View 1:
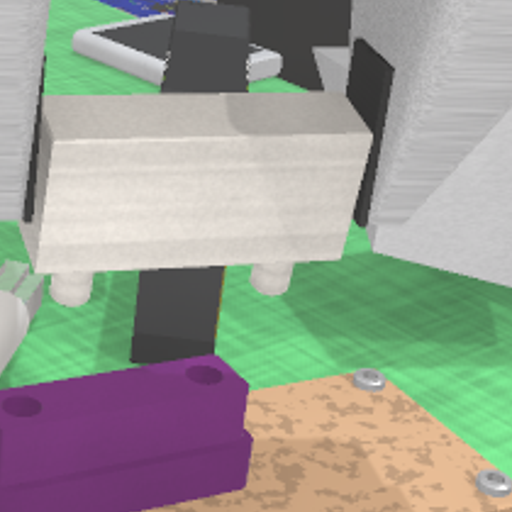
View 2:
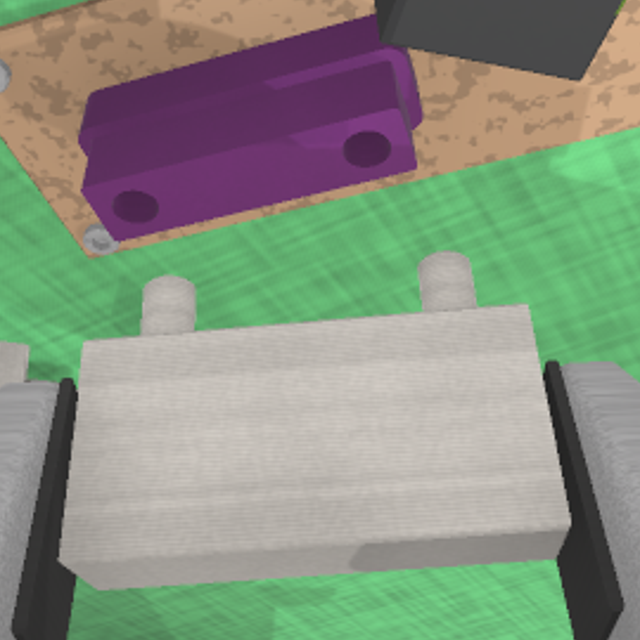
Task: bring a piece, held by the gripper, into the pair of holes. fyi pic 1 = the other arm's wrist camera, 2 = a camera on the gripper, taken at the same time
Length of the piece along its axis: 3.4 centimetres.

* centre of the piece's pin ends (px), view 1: (170, 291)
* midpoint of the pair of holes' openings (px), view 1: (115, 390)
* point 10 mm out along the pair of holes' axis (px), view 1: (121, 336)
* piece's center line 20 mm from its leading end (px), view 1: (191, 189)
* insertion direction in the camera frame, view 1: [-0.09, 0.91, 0.40]
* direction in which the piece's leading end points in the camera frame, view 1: [-0.14, 0.81, 0.57]
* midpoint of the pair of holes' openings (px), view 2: (248, 179)
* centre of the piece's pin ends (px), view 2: (305, 273)
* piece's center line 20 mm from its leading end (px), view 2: (312, 432)
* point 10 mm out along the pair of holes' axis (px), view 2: (246, 231)
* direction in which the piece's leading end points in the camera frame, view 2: [-0.04, -0.80, 0.60]
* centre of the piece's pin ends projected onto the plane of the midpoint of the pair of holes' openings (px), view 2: (302, 173)
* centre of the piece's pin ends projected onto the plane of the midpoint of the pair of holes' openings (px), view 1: (158, 387)

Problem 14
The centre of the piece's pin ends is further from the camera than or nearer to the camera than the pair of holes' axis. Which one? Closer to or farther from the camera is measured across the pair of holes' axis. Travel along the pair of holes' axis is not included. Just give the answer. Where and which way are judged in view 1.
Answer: further

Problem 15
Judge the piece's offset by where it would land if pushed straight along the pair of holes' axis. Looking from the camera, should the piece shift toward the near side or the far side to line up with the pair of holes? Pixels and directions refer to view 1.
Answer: Near side

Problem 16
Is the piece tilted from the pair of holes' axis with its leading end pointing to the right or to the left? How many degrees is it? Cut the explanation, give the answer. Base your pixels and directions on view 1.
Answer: 3.3 deg left

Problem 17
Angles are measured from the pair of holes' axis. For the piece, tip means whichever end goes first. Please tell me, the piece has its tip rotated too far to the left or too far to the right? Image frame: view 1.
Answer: Too far to the left.

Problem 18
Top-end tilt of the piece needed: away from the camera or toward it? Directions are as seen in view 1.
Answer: The top end needs tilting 10.9° away from the camera.

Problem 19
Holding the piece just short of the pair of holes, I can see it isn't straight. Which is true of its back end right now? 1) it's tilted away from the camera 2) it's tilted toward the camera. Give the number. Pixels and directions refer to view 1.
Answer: 2

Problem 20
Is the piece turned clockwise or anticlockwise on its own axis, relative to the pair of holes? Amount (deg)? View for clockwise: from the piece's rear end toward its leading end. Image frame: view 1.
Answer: 10.8 deg clockwise

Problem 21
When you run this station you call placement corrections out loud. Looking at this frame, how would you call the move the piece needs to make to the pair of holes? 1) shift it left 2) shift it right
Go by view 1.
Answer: 1

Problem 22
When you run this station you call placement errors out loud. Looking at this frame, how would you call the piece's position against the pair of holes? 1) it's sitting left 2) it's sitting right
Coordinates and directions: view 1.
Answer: 2

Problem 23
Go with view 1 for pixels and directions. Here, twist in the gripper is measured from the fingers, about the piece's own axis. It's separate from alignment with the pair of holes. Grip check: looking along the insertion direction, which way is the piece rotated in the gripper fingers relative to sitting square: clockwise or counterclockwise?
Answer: Counterclockwise

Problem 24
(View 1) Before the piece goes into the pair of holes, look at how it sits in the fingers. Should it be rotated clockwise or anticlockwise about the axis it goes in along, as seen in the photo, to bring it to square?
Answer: It should be rotated clockwise.

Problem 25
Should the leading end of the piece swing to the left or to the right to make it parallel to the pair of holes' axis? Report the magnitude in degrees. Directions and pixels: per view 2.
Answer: 0.9 deg right
